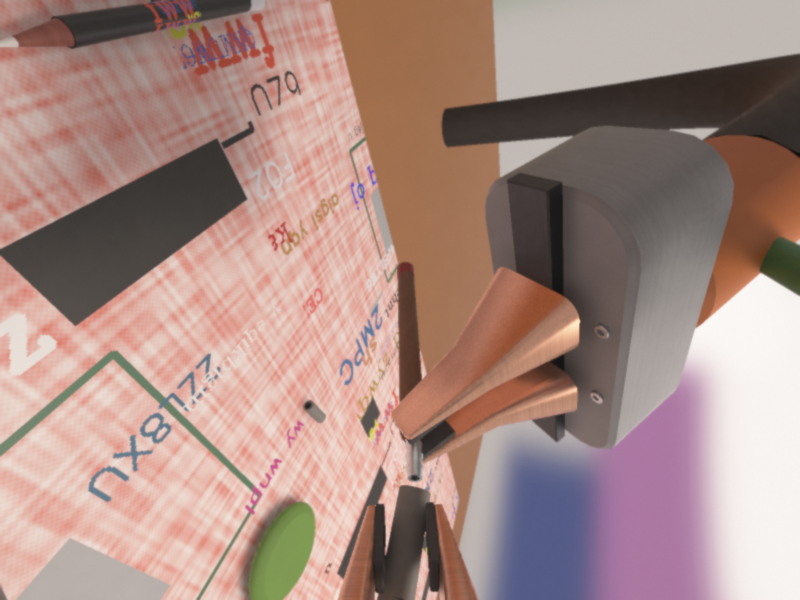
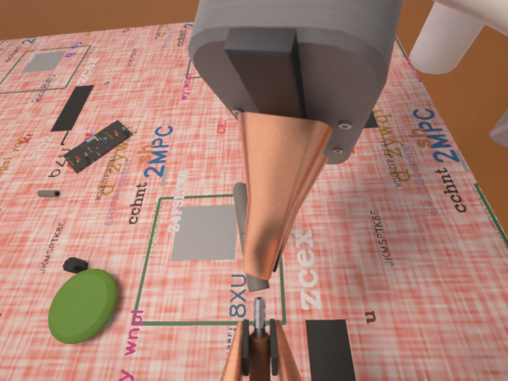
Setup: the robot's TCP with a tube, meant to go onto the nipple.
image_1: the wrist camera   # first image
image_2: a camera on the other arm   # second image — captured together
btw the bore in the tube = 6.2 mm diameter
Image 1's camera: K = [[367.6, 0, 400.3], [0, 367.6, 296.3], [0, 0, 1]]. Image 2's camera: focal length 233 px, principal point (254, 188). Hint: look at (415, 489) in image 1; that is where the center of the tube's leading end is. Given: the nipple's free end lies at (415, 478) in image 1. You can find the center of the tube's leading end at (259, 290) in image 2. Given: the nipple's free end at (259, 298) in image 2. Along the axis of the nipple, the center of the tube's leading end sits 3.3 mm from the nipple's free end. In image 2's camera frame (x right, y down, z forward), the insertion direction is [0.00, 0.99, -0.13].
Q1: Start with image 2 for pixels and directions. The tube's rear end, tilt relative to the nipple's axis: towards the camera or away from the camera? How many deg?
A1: away, 17.0°
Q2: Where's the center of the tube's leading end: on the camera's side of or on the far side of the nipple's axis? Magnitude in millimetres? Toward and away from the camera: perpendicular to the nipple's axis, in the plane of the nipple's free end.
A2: 0 mm
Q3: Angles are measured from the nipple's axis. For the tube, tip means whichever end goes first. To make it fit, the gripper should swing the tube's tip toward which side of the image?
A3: Left
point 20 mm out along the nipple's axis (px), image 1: (418, 555)
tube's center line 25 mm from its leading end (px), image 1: (396, 596)
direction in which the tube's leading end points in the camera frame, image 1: [0.21, -0.77, 0.60]
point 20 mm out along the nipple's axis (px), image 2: (259, 251)
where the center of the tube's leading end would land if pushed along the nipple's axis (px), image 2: (259, 298)
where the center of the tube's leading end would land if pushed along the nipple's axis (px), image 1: (414, 478)
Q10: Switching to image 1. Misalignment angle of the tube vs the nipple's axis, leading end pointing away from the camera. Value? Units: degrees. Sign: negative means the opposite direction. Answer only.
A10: -14.9
